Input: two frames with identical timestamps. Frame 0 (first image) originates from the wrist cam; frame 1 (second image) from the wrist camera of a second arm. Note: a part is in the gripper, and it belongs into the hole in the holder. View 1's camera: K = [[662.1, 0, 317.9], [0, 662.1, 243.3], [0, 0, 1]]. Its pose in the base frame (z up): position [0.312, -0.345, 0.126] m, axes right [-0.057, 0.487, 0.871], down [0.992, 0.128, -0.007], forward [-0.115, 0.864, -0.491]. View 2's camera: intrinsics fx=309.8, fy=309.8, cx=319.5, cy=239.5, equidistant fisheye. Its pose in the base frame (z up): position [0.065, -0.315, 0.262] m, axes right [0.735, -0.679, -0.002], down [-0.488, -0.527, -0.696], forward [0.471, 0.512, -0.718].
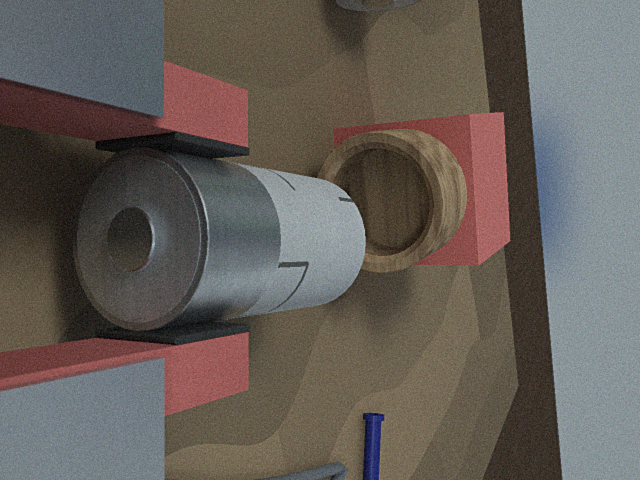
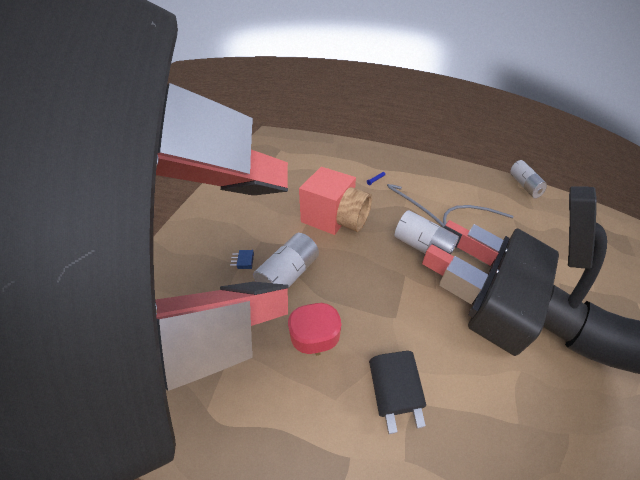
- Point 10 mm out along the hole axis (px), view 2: [373, 215]
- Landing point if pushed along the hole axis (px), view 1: [375, 216]
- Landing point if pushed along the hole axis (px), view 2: [366, 210]
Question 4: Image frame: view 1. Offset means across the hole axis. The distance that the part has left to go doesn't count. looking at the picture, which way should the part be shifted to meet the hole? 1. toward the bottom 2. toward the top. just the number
2
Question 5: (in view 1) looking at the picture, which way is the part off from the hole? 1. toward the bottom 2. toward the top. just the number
1
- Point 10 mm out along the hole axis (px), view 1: [361, 208]
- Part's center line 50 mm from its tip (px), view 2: [442, 245]
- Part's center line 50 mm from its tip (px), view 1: [176, 239]
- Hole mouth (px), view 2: [364, 212]
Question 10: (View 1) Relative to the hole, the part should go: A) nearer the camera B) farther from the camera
A
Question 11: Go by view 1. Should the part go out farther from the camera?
No
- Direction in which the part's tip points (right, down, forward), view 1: [0.49, 0.01, 0.87]
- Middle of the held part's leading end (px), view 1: [308, 241]
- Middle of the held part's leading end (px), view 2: [402, 223]
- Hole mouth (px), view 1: [375, 203]
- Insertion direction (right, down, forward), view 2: [-0.87, -0.35, 0.34]
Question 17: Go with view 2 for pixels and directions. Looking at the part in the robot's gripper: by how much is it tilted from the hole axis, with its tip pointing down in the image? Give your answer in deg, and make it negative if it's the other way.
-7
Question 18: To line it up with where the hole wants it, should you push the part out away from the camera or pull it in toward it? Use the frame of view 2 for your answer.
Pull in
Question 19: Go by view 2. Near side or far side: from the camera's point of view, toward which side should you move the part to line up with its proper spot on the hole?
Near side
